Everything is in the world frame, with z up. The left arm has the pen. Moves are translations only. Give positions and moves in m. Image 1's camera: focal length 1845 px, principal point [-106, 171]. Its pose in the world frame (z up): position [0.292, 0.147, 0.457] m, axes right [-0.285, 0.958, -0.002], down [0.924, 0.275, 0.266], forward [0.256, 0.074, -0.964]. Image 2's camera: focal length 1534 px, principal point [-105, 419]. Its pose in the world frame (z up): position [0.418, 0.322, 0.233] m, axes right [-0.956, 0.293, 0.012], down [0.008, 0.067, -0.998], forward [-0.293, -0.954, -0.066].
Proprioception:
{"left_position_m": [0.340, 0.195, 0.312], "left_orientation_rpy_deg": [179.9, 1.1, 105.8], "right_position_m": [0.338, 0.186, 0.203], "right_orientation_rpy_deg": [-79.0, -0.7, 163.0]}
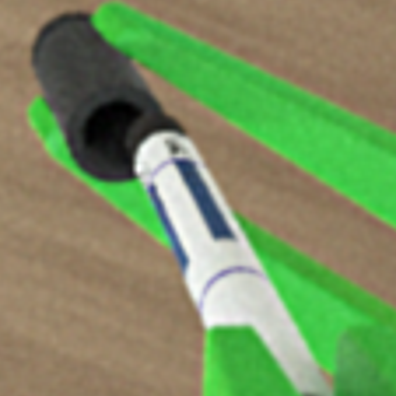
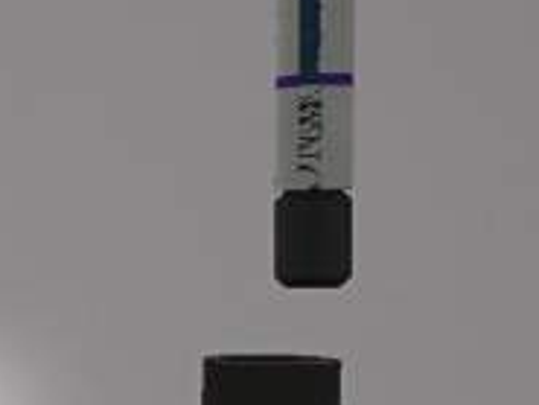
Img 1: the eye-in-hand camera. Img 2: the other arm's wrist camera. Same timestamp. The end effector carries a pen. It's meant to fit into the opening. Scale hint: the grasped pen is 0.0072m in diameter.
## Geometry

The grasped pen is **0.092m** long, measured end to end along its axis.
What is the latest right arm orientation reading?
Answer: [-79.0, -0.7, 163.0]
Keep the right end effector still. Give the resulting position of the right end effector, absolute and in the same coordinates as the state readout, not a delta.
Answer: [0.338, 0.186, 0.203]
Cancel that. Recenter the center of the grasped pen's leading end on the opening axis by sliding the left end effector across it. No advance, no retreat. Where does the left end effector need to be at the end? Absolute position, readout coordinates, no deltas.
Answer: [0.342, 0.192, 0.312]
